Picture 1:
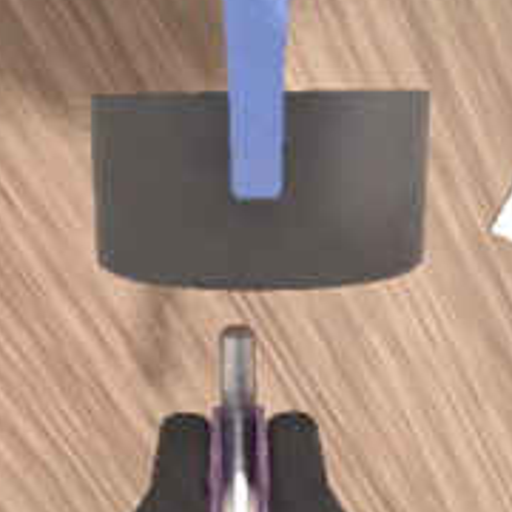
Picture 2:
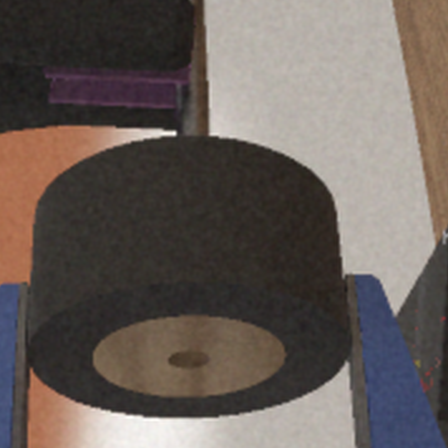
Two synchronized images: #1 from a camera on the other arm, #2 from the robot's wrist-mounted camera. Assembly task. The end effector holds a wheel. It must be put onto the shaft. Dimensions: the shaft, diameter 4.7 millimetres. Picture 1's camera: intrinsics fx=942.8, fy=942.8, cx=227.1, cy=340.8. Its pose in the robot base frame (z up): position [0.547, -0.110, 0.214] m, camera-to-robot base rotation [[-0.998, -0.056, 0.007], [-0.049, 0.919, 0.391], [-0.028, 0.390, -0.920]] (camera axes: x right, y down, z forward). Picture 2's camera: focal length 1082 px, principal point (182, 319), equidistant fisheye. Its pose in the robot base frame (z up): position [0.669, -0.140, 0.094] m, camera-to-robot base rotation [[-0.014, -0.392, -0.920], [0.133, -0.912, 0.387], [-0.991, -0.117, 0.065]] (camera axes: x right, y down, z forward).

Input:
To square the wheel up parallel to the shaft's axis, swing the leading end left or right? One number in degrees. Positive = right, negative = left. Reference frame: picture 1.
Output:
0
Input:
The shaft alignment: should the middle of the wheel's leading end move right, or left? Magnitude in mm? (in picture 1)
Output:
Left, 2.7 mm
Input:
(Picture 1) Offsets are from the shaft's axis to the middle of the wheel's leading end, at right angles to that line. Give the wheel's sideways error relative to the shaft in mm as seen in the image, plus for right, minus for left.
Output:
+2.7 mm
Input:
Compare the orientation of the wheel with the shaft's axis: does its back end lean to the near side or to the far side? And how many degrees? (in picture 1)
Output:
0°
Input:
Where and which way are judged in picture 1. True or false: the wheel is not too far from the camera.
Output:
True
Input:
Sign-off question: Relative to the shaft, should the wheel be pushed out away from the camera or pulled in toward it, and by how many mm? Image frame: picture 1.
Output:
Out away from the camera, 1.3 mm
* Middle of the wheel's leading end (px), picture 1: (259, 261)
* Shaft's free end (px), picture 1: (237, 326)
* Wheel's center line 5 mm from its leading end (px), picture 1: (259, 220)
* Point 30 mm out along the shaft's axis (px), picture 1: (235, 78)
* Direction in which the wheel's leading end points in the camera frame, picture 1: [0.01, 0.97, 0.24]
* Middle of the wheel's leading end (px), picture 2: (185, 221)
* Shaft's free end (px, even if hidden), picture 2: (193, 156)
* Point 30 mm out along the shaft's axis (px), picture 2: (200, 363)
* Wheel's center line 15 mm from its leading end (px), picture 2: (188, 324)
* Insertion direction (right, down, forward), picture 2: [-0.02, -0.89, 0.45]
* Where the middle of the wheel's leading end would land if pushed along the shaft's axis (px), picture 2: (184, 168)
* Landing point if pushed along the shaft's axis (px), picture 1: (259, 328)
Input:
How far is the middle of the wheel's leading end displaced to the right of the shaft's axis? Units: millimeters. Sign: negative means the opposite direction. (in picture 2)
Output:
-1.4
